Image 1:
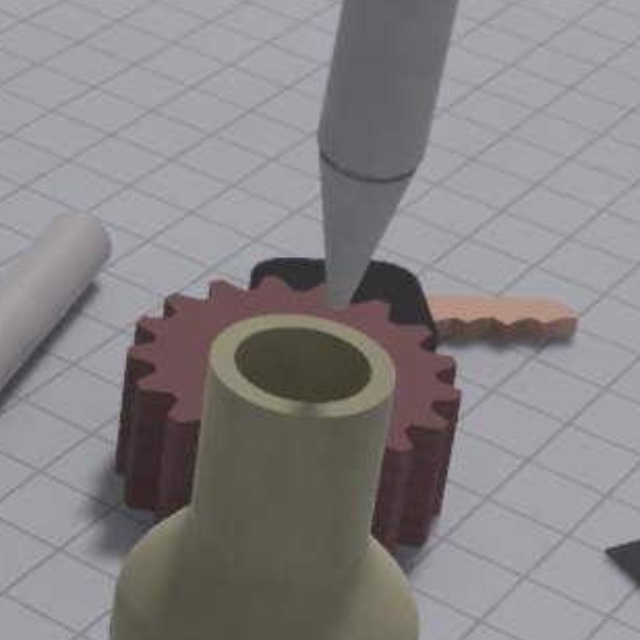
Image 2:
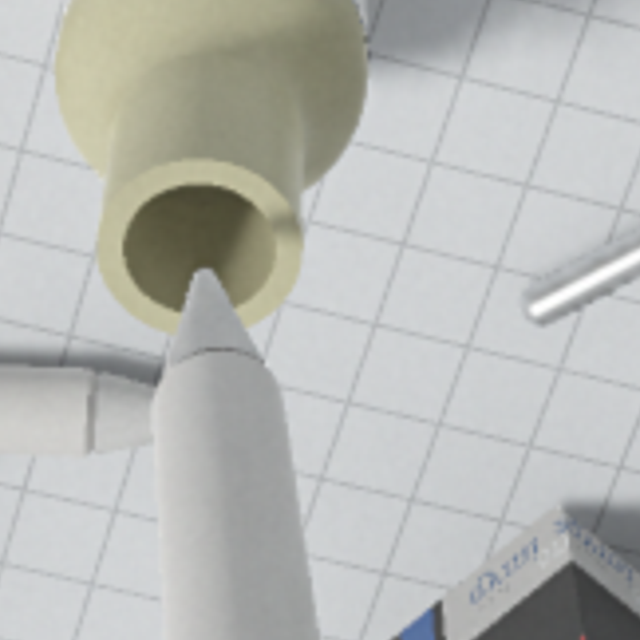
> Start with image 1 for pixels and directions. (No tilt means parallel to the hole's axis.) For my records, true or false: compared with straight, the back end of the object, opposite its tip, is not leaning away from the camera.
True
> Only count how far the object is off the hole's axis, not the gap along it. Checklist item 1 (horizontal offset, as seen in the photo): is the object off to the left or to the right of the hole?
Right
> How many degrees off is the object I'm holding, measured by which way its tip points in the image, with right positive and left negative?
-2.5°
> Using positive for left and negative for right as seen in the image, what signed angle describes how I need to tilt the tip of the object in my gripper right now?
-2.5°
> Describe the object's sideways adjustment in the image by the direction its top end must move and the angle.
Left, 2.5°
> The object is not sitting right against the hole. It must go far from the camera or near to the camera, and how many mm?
Far from the camera, by 1 mm.
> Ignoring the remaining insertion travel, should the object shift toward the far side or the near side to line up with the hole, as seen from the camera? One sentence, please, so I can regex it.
It should shift toward the far side.
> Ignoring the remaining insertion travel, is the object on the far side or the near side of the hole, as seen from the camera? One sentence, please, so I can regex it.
It is on the near side.
